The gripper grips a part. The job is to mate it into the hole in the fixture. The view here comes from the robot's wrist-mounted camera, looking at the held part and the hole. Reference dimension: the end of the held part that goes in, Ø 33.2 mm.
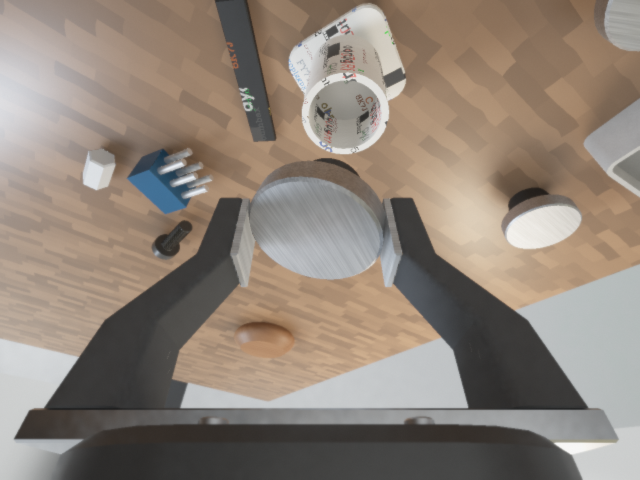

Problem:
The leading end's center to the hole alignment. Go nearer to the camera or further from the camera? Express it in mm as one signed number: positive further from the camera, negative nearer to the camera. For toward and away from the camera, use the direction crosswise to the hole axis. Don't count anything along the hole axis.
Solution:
-7.8
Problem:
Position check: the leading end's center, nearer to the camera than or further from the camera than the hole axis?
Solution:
Further
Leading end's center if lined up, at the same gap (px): [343, 171]
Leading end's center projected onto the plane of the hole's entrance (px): [333, 132]
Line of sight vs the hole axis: 29°
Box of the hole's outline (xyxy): [308, 80, 381, 148]
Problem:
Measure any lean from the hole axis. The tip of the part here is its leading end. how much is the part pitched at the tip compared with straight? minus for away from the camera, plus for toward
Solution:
-4°
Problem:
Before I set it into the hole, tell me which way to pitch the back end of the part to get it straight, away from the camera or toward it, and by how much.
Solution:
Away from the camera by 4°
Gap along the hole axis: 39.5 mm
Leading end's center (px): [330, 186]
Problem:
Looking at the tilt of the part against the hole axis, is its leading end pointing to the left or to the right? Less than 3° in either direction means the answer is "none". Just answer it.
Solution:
Right
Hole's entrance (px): [344, 117]
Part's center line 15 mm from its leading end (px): [321, 210]
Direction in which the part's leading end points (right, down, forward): [0.24, -0.69, 0.69]
